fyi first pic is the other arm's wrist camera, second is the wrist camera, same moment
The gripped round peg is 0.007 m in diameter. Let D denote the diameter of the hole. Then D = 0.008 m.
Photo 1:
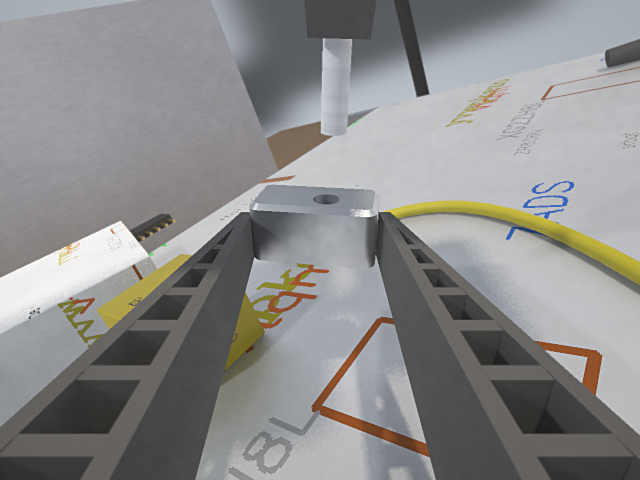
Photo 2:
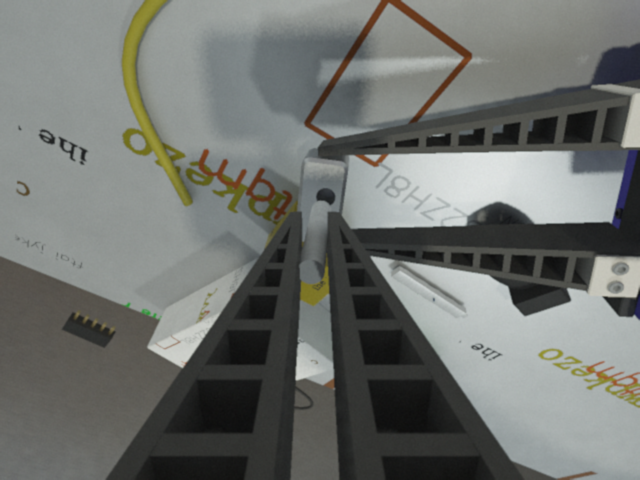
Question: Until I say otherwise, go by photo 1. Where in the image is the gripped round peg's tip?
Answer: [333, 132]
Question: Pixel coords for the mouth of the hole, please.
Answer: [326, 199]
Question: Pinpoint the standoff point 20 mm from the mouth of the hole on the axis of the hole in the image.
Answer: [326, 129]
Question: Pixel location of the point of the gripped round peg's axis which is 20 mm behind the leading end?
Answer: [337, 50]
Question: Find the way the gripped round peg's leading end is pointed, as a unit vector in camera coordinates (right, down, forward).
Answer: [-0.02, 0.87, 0.50]
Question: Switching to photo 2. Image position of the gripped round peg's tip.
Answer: [321, 209]
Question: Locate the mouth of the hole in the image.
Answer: [325, 197]
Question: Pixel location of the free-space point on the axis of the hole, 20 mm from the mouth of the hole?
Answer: [321, 215]
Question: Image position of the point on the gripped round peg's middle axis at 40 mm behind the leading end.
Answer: [313, 258]
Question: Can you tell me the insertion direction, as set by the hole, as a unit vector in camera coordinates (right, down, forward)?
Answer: [0.11, -0.42, 0.90]
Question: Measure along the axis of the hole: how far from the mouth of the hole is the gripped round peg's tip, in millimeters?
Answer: 19.3 mm
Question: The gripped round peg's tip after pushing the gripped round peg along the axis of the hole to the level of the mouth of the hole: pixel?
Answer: [325, 192]
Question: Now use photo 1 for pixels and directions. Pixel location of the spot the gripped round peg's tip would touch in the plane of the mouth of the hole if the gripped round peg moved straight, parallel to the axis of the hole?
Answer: [333, 199]
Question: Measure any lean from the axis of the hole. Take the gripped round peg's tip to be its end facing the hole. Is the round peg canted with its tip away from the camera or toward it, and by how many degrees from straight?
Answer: Tip away from the camera, 2.4°
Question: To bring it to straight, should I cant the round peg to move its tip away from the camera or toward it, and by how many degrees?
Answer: Tip toward the camera, 2.4°
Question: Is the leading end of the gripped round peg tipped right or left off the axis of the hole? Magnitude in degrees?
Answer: Left, 1.9°
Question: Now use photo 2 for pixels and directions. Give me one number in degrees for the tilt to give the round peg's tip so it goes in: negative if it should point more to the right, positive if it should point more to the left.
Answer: -1.8°
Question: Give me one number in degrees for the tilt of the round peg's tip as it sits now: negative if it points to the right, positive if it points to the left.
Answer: +1.8°
